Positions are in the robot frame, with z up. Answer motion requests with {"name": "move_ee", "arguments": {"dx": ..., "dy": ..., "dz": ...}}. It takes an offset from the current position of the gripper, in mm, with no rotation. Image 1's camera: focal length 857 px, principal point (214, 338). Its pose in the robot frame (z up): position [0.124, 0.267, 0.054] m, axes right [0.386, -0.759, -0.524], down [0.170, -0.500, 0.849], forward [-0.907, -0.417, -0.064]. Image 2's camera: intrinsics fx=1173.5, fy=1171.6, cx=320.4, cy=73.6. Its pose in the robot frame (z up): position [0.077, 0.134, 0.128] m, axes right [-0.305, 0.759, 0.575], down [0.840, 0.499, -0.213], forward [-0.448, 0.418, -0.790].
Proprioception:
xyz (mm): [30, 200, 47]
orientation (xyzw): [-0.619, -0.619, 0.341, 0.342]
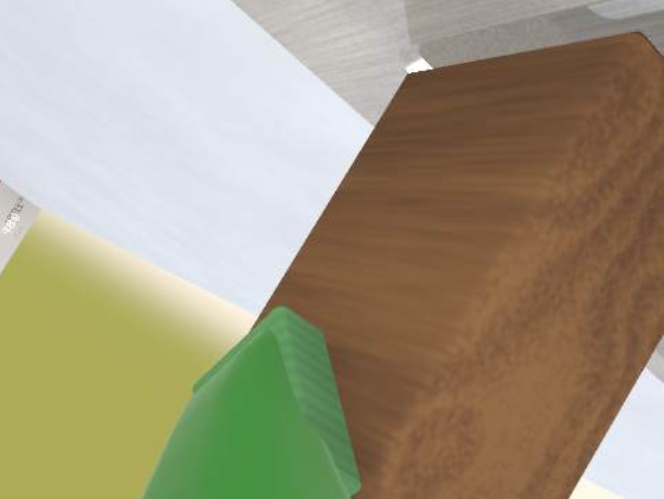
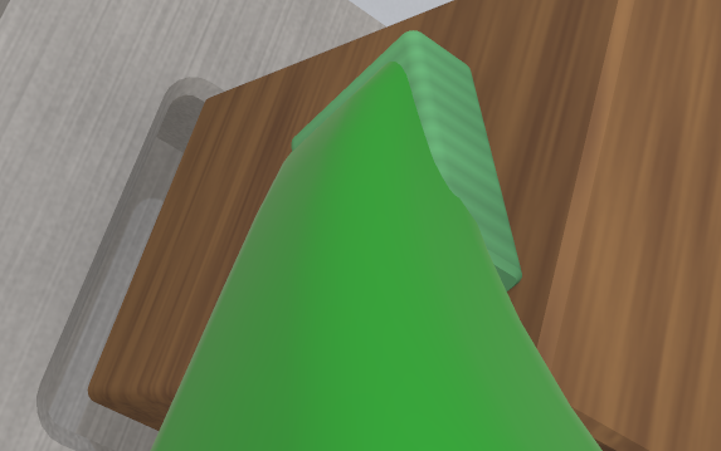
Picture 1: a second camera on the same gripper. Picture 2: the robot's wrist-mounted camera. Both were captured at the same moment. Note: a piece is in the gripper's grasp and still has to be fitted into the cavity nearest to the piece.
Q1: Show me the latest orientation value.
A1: [-0.619, -0.619, 0.341, 0.342]
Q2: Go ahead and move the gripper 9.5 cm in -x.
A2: {"name": "move_ee", "arguments": {"dx": -95, "dy": 0, "dz": 0}}
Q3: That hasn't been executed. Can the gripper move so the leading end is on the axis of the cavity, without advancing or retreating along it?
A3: {"name": "move_ee", "arguments": {"dx": 1, "dy": -1, "dz": 0}}
